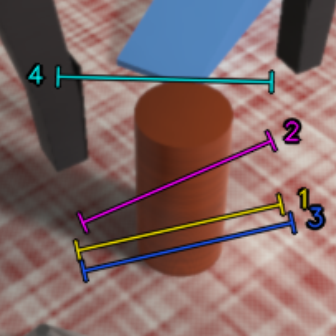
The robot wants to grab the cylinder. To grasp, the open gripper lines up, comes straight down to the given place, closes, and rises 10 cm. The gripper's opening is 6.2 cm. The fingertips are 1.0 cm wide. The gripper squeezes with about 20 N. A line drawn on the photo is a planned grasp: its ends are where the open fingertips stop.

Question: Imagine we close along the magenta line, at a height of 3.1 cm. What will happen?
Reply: It's held firmly, and lifts cleanly.
